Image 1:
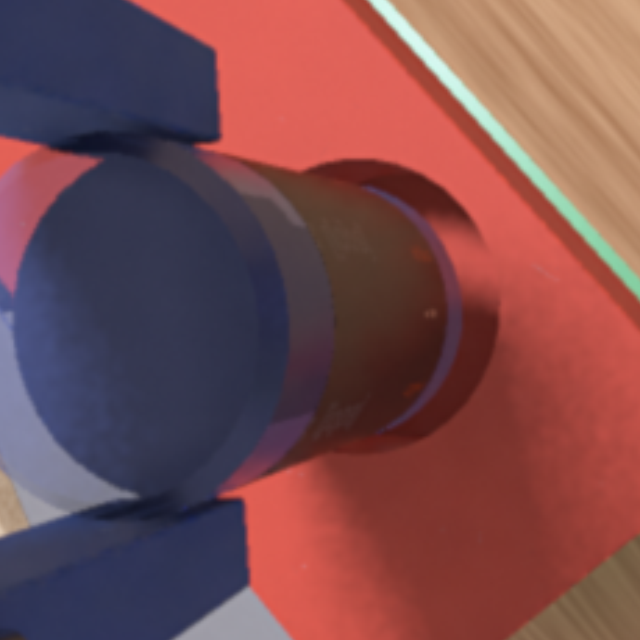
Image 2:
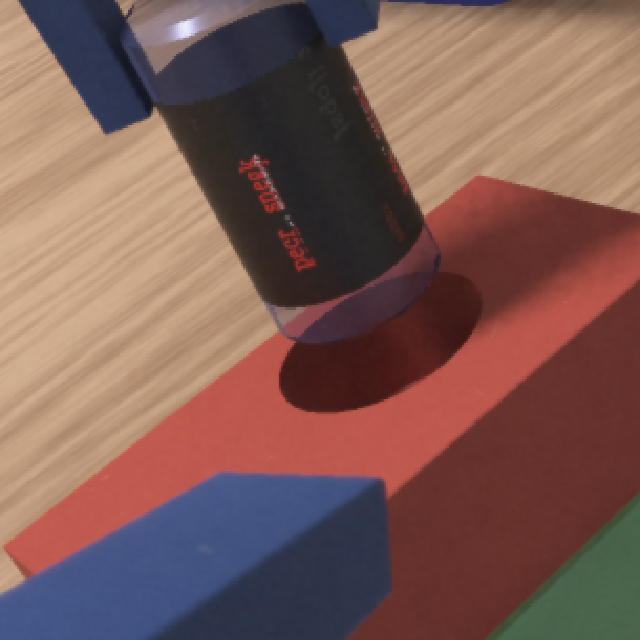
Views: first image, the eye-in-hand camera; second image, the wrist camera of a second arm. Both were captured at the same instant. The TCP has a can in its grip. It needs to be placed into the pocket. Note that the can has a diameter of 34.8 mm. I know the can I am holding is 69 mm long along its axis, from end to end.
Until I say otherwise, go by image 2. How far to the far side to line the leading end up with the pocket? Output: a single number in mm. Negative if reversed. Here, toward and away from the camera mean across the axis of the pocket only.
-1
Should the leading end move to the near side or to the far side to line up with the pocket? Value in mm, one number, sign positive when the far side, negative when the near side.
-1
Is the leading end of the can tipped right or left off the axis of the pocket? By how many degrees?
0°
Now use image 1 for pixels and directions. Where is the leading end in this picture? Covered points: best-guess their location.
(343, 312)
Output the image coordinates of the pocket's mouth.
(353, 308)
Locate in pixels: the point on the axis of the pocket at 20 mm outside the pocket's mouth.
(307, 310)
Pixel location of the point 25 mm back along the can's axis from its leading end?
(278, 317)
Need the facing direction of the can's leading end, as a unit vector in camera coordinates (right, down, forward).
[0.32, -0.10, 0.94]
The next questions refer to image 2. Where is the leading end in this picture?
(361, 294)
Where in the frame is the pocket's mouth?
(379, 339)
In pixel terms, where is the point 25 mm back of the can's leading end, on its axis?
(308, 189)
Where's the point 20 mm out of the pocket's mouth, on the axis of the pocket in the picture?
(337, 258)
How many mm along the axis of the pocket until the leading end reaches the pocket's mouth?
10 mm
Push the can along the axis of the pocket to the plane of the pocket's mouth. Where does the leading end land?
(382, 333)
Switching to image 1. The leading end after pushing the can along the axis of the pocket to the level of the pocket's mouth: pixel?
(364, 311)
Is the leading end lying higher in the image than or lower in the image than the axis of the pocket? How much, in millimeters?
1 mm lower
